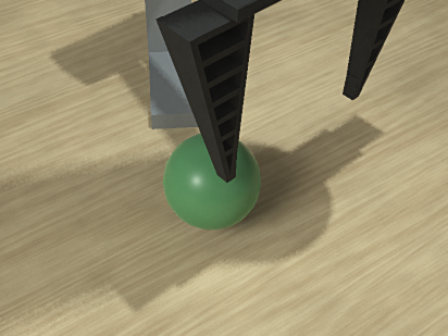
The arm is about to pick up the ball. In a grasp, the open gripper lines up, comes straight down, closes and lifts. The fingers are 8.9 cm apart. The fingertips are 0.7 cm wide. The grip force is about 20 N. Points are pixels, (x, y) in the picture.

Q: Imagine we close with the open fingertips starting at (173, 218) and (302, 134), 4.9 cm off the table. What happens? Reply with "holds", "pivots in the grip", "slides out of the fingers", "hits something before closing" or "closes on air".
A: closes on air
